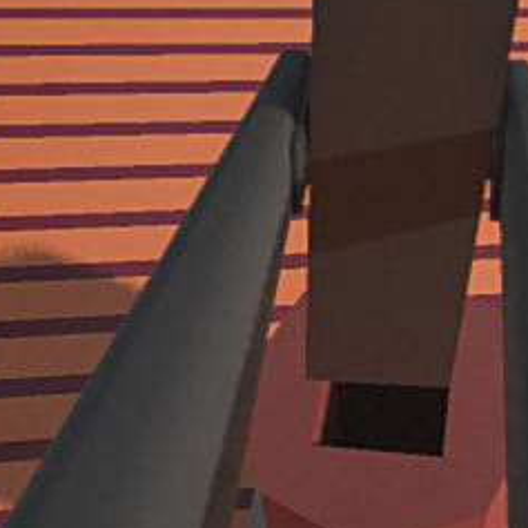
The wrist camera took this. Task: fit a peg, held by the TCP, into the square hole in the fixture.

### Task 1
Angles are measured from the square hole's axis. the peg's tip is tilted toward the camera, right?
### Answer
yes
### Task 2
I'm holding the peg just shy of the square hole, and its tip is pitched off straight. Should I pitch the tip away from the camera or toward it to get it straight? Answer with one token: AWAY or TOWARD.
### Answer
AWAY
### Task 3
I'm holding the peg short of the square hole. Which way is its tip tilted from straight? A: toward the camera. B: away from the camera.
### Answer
A
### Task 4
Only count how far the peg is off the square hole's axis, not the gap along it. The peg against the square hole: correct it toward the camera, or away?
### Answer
away
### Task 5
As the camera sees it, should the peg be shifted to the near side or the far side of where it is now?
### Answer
the far side
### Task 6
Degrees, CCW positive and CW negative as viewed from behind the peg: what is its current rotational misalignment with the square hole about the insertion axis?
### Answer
4°
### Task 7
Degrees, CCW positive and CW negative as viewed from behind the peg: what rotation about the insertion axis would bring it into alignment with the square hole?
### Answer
-4°
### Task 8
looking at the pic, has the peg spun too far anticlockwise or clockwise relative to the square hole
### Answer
anticlockwise
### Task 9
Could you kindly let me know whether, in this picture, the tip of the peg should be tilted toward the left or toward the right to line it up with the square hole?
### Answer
The tip should be tilted toward the right.
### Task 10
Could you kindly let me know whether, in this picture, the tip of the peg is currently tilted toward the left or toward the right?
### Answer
The tip is tilted toward the left.
